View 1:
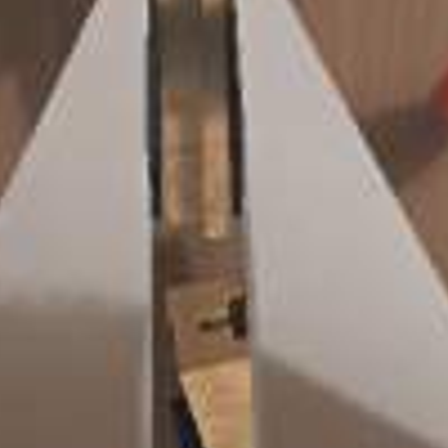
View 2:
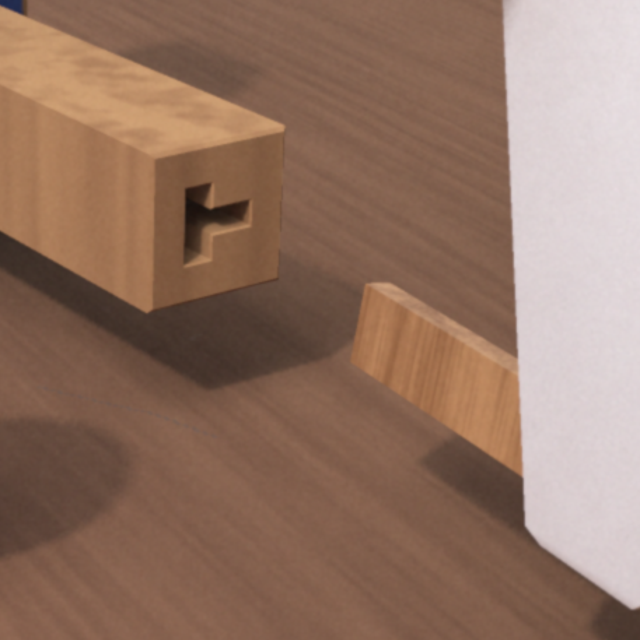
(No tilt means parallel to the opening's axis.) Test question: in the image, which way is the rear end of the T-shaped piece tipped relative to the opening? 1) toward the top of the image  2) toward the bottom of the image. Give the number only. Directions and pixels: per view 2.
2
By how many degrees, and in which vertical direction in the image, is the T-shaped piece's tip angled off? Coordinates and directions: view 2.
3° up
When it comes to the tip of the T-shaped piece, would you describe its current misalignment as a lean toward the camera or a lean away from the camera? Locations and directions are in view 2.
Away
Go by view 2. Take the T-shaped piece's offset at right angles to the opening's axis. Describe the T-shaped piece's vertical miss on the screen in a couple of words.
Too far down
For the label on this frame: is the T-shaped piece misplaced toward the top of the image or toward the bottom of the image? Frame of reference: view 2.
Bottom
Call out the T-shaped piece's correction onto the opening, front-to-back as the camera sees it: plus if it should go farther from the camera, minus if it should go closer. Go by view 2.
-0.8 mm
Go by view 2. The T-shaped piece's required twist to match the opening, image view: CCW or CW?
CCW
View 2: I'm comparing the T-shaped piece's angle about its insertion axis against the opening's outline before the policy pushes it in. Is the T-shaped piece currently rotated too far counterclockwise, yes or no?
No.
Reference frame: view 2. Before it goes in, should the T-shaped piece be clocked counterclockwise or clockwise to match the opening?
counterclockwise
